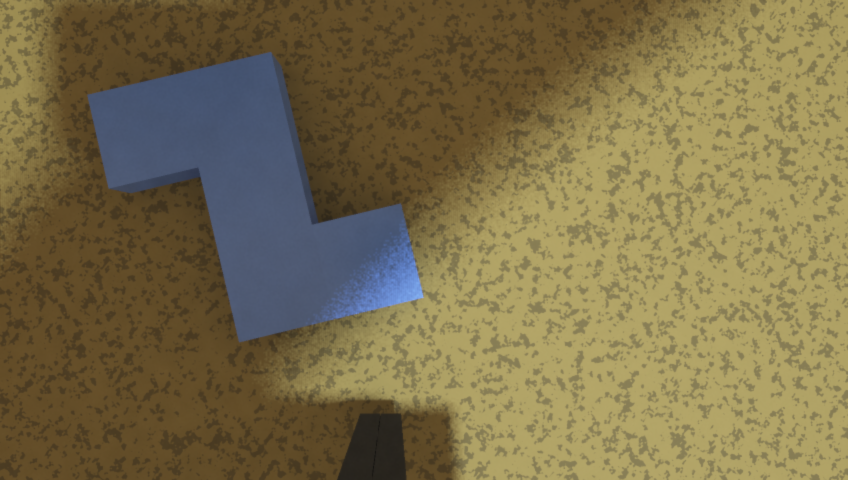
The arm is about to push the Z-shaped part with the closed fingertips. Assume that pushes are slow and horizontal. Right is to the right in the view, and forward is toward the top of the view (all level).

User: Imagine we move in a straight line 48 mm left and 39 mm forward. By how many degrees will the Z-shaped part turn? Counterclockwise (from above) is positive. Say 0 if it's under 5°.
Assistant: -23

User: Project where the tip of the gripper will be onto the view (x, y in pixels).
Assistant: (211, 286)
